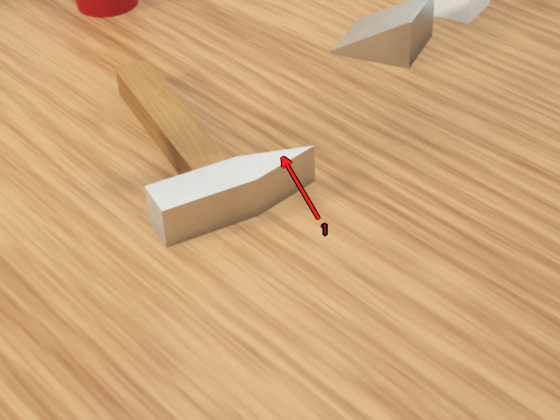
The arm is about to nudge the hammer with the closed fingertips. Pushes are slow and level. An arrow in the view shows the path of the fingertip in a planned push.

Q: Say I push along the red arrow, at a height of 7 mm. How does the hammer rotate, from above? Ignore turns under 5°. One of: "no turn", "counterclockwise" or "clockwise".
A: counterclockwise
